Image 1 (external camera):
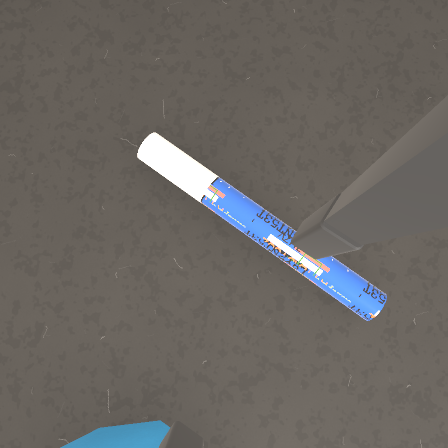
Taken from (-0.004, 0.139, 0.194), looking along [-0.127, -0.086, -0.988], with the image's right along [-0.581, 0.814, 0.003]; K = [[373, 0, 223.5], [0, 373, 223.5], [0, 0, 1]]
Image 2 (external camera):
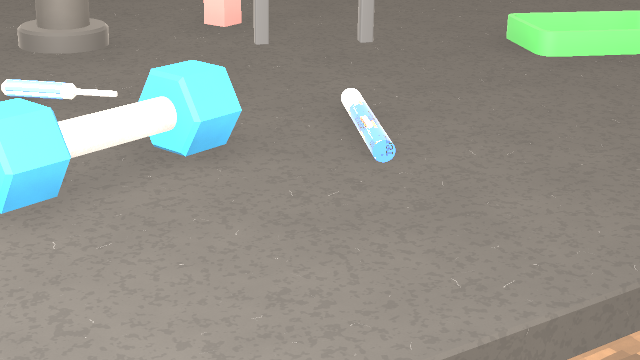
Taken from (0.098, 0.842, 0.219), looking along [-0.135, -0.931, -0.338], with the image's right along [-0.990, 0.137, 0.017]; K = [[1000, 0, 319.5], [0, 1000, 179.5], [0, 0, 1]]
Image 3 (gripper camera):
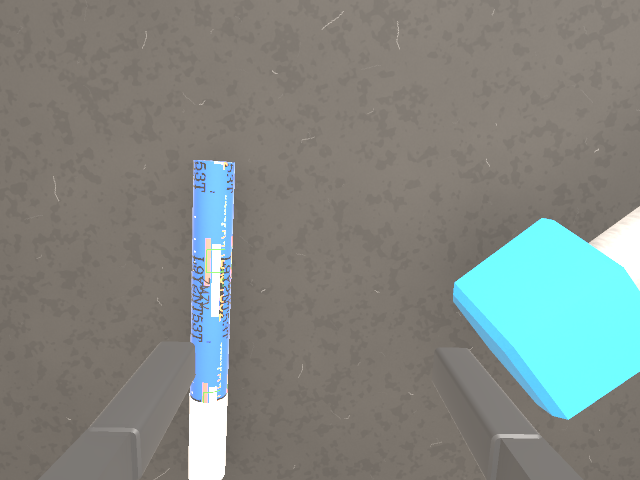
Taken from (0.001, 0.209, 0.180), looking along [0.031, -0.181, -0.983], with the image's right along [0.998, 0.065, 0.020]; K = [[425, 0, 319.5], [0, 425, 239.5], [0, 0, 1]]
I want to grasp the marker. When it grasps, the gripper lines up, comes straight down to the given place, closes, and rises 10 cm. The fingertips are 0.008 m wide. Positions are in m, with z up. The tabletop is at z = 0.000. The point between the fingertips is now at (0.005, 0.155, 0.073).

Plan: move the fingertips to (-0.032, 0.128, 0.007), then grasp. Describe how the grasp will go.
It's held firmly, and lifts cleanly.
